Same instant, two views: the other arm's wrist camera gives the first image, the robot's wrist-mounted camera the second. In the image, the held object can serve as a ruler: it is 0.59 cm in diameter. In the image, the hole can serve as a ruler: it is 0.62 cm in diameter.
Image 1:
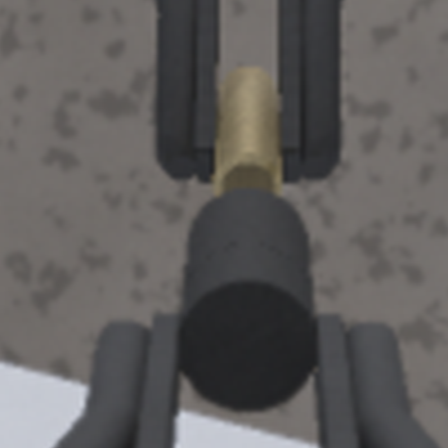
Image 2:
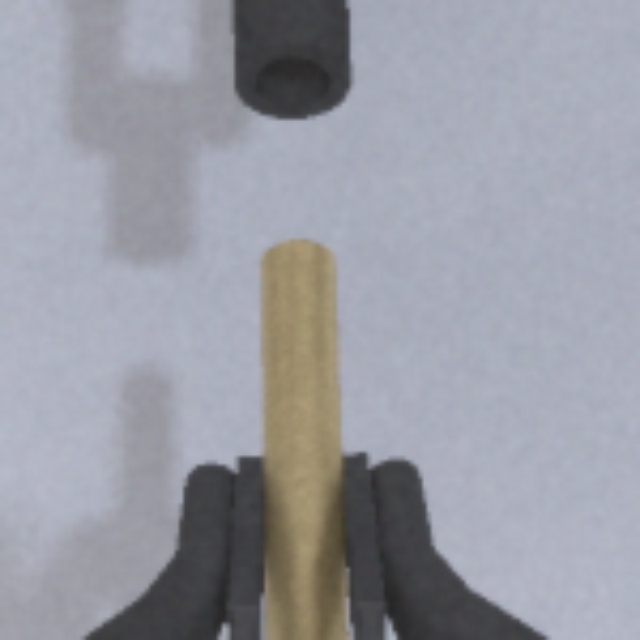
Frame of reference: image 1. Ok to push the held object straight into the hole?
Yes. It's lined up and straight, so push it straight in.
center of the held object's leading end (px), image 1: [247, 188]
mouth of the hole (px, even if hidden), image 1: [248, 247]
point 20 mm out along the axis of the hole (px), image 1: [248, 181]
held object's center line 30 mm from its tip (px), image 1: [248, 108]
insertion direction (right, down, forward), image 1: [-0.01, 0.34, -0.94]
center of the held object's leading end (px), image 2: [297, 256]
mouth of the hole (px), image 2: [292, 82]
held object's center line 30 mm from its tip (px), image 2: [306, 605]
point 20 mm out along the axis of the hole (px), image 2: [297, 287]
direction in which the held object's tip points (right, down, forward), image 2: [-0.02, -0.88, 0.48]
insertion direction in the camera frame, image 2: [-0.02, -0.88, 0.48]
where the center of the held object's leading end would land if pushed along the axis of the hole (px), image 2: [293, 82]
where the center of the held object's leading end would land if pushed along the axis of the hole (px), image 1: [247, 246]
